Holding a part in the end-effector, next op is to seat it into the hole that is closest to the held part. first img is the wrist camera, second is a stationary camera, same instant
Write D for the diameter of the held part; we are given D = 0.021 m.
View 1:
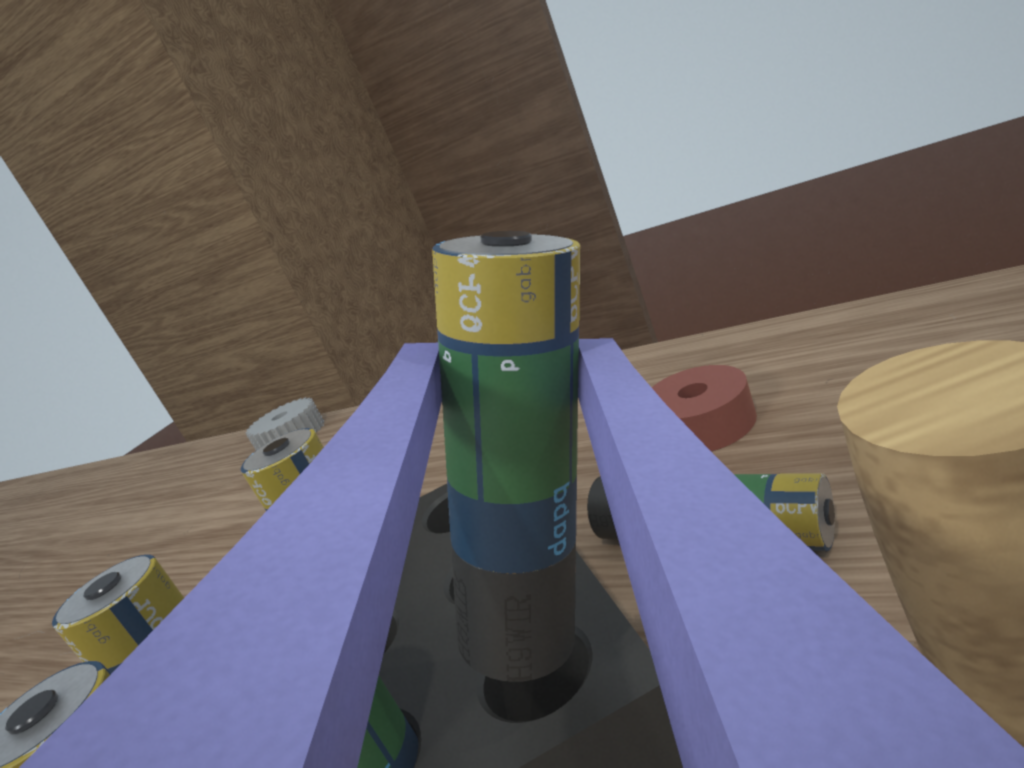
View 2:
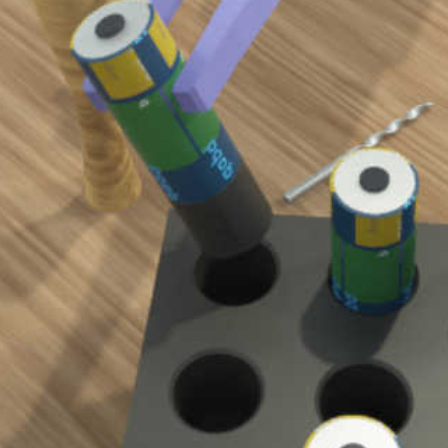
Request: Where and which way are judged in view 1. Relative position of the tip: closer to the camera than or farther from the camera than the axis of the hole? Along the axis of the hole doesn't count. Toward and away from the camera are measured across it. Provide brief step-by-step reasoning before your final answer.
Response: View 1: tip at (516, 638), hole at (533, 667)
View 2: tip at (235, 226), hole at (235, 268)
Let g be the gap along the axis, d the offset away from view 1's camera, and s the offset to the right in view 1
s ≈ -0.4 mm
In view 1 it looks 5.7 mm out along the axis: 0.74 g + 0.67 d = 5.7
In view 2 it looks 10.5 mm out along the axis: 0.57 g - 0.81 d + 0.16 s = 10.5
Solving: g = 11.9 mm, d = -4.7 mm
Answer: closer
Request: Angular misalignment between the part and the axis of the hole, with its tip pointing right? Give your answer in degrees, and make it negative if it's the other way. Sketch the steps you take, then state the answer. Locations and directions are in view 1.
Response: Tip at (516, 638)
50 mm back along its center line: (509, 375)
If it were straight, that would be at (396, 400)
The difference has a component of 111.1 px right
At about 6.55 px/mm, that's 111.1 / 6.55 = 17.0 mm
Its upper end leans asin(17.0 / 50) = 20° that way, so its tip points left
Answer: -20
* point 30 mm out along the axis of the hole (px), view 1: (472, 546)
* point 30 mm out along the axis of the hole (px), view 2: (226, 198)
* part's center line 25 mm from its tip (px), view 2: (194, 162)
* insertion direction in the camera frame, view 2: [0.05, 0.64, 0.77]
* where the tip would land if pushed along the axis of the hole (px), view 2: (238, 253)
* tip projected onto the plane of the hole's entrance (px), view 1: (539, 684)
